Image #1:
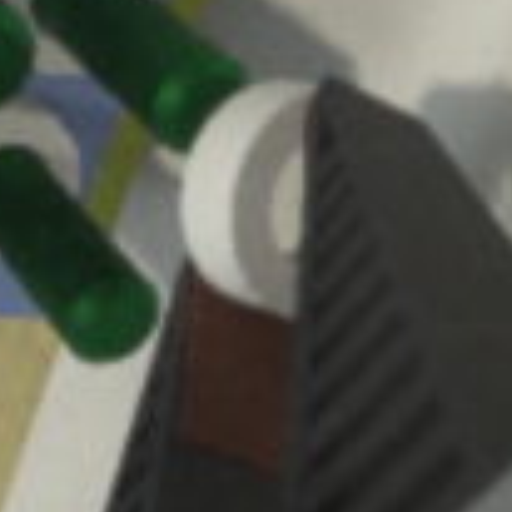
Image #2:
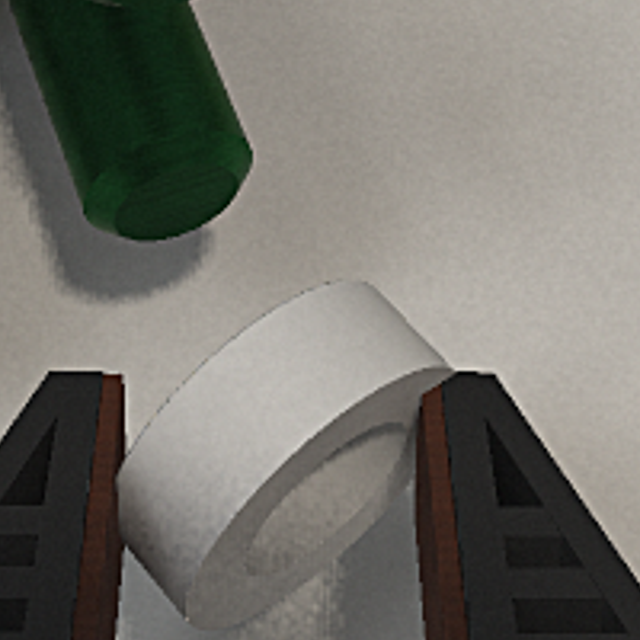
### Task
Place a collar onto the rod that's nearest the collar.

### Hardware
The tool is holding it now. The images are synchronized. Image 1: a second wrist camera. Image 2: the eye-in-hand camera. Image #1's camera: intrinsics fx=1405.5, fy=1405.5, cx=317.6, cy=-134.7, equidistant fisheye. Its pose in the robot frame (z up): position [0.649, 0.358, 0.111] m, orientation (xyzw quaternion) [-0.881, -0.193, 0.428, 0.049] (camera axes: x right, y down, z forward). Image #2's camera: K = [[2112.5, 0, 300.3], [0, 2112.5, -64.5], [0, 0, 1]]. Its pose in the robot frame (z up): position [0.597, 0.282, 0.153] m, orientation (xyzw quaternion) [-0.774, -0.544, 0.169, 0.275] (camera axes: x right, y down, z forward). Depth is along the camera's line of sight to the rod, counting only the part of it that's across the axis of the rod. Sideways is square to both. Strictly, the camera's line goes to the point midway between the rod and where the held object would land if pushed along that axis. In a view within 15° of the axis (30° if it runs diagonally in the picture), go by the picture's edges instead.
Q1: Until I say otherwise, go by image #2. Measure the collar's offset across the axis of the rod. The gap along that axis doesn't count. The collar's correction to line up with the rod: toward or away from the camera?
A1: Away
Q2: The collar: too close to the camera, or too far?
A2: Too close
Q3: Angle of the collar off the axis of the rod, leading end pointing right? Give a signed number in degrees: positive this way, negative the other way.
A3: -19
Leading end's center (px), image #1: [274, 192]
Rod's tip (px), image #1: [210, 112]
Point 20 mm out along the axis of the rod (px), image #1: [295, 184]
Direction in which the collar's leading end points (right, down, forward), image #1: [-0.64, 0.03, 0.77]
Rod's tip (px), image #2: [176, 203]
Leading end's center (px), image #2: [246, 408]
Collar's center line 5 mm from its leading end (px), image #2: [288, 455]
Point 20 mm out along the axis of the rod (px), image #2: [258, 415]
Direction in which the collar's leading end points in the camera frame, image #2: [-0.64, -0.61, 0.47]
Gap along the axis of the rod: 20.4 mm
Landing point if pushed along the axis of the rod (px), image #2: [162, 189]
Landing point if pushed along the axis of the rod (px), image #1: [189, 117]
